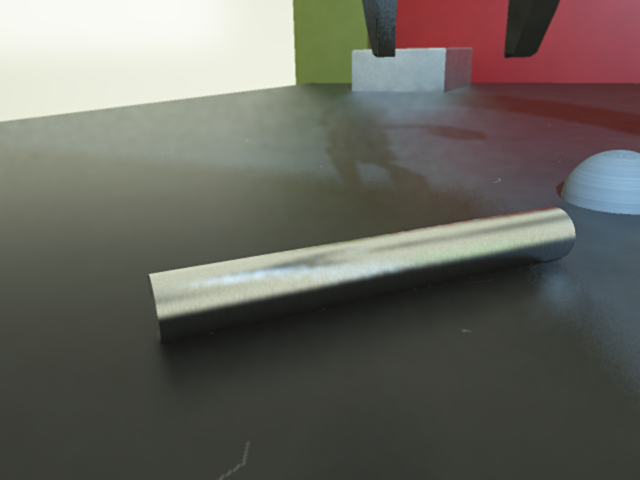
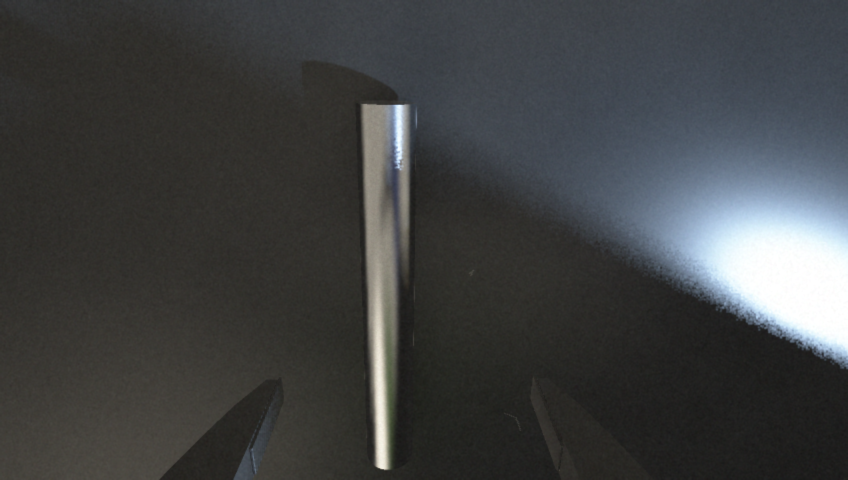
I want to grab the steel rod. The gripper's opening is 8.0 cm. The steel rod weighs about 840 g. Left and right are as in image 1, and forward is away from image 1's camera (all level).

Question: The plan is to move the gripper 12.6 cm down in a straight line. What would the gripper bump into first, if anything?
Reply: The table
